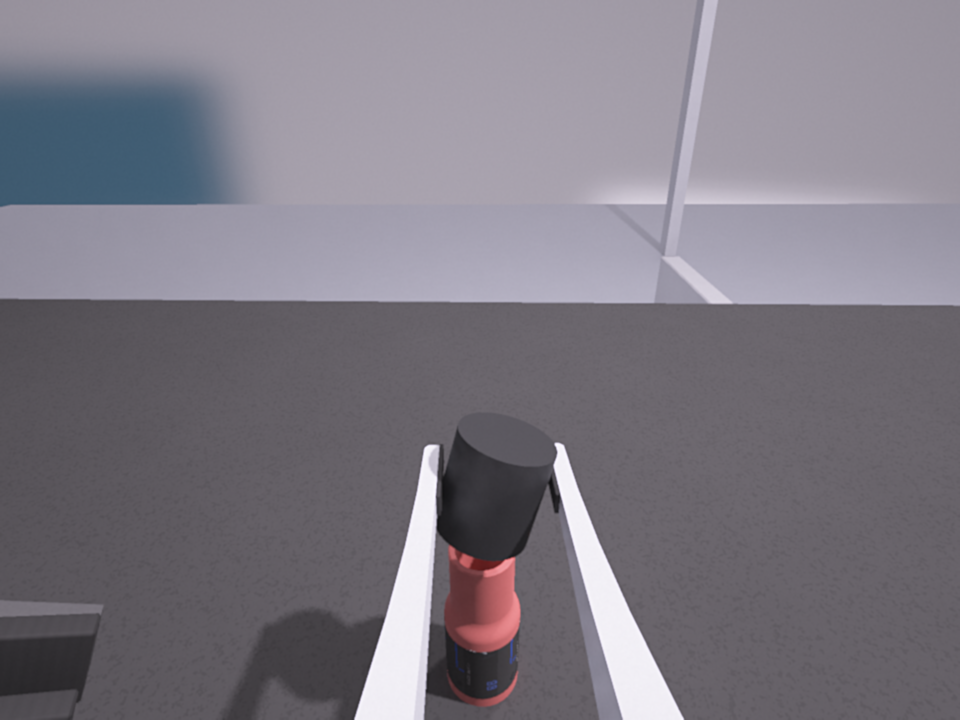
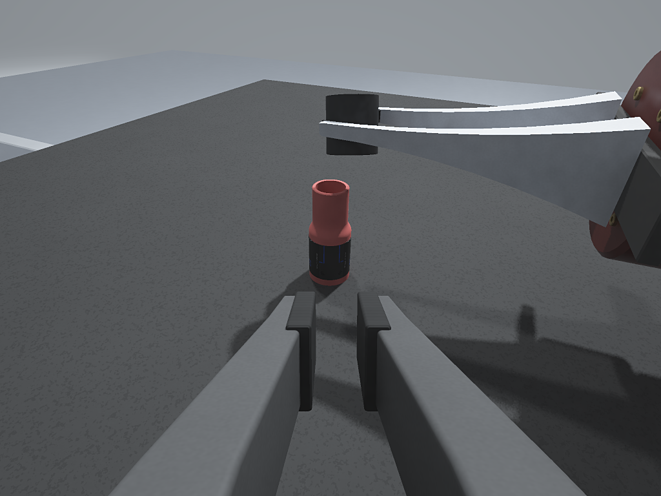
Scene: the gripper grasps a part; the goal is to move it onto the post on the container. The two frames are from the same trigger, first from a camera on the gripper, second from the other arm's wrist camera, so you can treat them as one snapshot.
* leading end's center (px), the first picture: (480, 526)
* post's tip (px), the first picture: (481, 548)
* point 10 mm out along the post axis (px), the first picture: (481, 522)
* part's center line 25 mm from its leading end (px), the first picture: (506, 441)
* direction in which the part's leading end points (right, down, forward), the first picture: [-0.25, 0.92, 0.30]
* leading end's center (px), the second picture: (352, 153)
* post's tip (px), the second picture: (330, 186)
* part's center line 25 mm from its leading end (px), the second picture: (352, 98)
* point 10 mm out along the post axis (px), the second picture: (331, 168)
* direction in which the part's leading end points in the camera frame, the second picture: [0.01, 0.96, 0.28]
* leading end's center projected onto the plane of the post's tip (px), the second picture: (350, 190)
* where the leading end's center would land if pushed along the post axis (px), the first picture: (480, 580)
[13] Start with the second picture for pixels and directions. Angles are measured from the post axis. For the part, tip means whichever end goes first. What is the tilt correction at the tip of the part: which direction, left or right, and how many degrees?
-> Left, 2°
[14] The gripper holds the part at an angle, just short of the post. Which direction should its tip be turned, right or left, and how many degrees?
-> Left, 2 degrees
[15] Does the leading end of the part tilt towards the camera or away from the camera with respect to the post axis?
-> towards
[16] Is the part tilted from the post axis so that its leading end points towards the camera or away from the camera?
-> towards
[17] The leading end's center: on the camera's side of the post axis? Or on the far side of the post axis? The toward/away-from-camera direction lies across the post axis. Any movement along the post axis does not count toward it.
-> camera's side
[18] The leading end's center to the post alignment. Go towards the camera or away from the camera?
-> away
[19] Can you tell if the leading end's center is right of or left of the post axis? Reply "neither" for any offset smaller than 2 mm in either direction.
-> right
